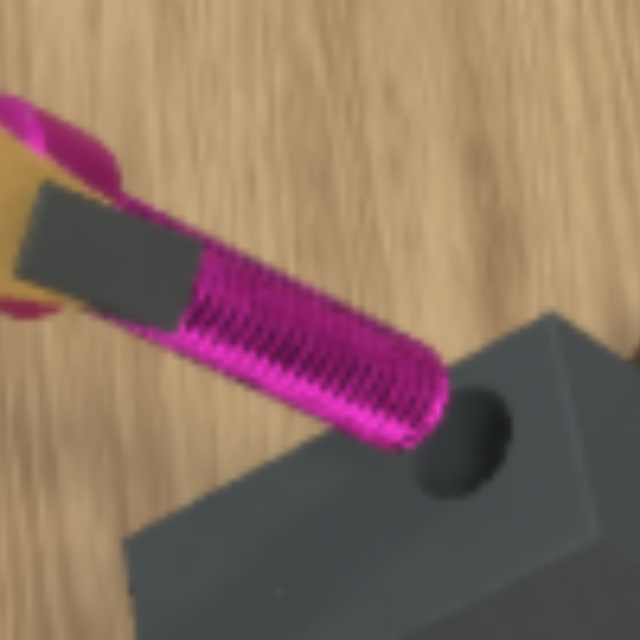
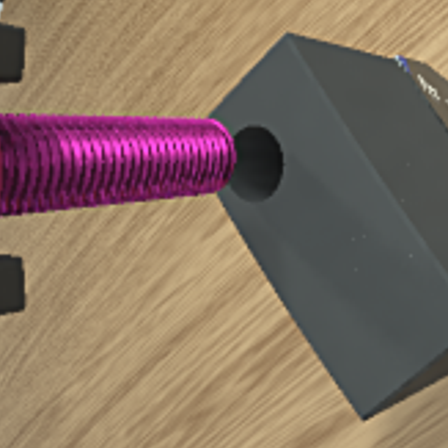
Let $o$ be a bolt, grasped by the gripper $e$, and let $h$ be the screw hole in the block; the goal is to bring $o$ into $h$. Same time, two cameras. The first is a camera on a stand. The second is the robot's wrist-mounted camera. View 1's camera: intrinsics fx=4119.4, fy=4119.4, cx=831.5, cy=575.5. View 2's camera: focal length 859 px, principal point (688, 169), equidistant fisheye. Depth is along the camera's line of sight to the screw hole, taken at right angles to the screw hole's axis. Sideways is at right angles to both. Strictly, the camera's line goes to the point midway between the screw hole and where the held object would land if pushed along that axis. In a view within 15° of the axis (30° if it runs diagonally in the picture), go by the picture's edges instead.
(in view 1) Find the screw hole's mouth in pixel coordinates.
(461, 442)
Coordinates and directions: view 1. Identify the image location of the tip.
(406, 398)
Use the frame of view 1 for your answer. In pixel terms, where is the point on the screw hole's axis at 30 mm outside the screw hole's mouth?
(331, 361)
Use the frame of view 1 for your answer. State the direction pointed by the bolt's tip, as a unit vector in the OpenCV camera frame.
[0.56, 0.28, 0.78]
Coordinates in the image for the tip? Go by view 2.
(207, 156)
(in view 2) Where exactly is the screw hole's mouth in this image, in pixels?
(253, 164)
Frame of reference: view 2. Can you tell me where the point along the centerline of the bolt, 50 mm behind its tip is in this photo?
(38, 163)
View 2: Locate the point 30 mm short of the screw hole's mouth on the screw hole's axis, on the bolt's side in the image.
(164, 163)
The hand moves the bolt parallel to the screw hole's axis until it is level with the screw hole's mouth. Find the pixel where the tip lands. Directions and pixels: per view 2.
(250, 157)
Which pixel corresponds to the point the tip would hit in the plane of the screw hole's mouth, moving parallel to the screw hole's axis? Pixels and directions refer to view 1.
(471, 438)
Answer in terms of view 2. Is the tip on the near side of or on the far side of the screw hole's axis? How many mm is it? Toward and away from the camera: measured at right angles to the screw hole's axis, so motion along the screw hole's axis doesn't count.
Far side, 1.0 mm
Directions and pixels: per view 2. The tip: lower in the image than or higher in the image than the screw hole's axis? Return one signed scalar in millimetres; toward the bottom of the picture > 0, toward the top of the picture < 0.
-1.5
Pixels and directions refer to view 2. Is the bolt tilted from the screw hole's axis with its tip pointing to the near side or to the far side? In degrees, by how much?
Far side, 4°
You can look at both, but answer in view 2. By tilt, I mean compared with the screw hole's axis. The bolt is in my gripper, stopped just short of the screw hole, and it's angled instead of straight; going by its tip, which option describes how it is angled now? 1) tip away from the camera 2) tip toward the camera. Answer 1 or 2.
1
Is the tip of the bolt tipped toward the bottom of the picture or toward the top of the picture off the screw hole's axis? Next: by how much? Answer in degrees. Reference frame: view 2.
Up, 2°
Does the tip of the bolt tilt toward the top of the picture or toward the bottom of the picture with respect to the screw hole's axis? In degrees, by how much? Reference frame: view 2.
Up, 2°
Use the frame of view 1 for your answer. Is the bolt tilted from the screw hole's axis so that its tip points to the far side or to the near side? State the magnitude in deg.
Near side, 1°
